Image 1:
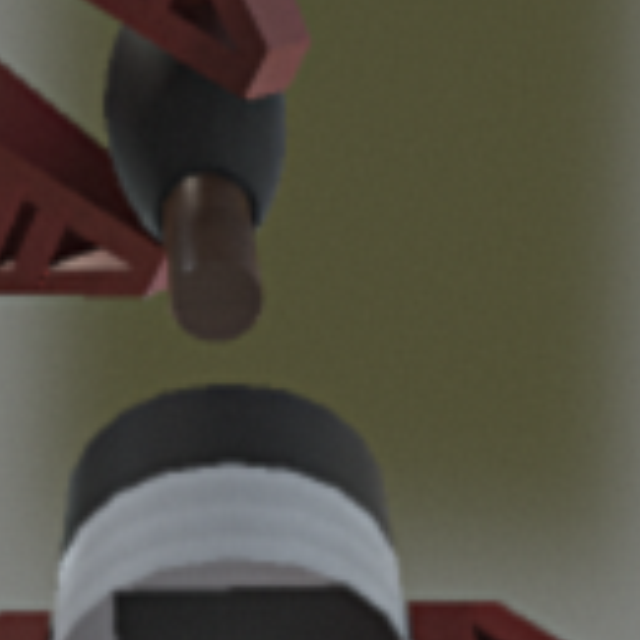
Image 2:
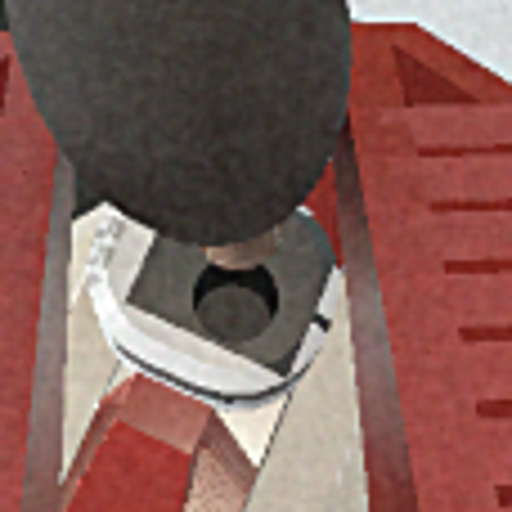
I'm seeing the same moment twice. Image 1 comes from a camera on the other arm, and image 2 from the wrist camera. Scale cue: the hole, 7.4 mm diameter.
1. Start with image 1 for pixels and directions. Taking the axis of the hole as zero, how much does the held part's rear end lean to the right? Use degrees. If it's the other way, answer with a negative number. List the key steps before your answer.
Tip at [217, 301]
50 mm back along its center line: [190, 71]
If it were straight, that would be at [208, 34]
The difference has a component of 19.1 px to the left
At about 10.91 px/mm, that's 19.1 / 10.91 = 1.8 mm
Its rear end leans asin(1.8 / 50) = 2° that way, so its tip points to the right
=> -2
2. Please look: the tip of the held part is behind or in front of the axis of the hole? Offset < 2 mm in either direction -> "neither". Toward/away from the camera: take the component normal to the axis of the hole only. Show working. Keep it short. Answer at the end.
Tip at [217, 301], hole at [202, 492]
Gap along the axis ≈ 23.6 mm
Pushed straight in, it lands at [223, 503]
Its miss has a component of 11.2 px away from the viewer
Scale that way ≈ 14.3 px/mm
Offset = 11.2 / 14.3 = 0.8 mm
=> neither
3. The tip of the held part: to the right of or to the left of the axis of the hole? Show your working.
Tip at [217, 301], hole at [202, 492]
Gap along the axis ≈ 23.6 mm
Pushed straight in, it lands at [223, 503]
Its miss has a component of 20.8 px to the right
Scale that way ≈ 17.55 px/mm
Offset = 20.8 / 17.55 = 1.2 mm
=> Right
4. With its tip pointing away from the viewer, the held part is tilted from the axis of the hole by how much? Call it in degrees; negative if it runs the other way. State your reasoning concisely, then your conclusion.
Tip at [217, 301]
50 mm back along its center line: [190, 71]
If it were straight, that would be at [208, 34]
The difference has a component of 36.9 px away from the viewer
At about 10.39 px/mm, that's 36.9 / 10.39 = 3.6 mm
Its rear end leans asin(3.6 / 50) = 4° that way, so its tip points toward the viewer
=> -4
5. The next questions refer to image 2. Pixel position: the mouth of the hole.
[235, 298]
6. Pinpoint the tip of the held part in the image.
[239, 225]
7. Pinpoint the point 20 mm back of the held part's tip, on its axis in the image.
[220, 158]
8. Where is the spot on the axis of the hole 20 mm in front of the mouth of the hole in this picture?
[241, 254]
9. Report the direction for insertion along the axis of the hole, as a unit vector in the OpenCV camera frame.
[-0.01, 0.39, 0.92]
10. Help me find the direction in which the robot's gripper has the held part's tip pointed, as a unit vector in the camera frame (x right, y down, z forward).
[0.07, 0.39, 0.92]
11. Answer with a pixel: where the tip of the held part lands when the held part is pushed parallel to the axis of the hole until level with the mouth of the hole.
[232, 282]
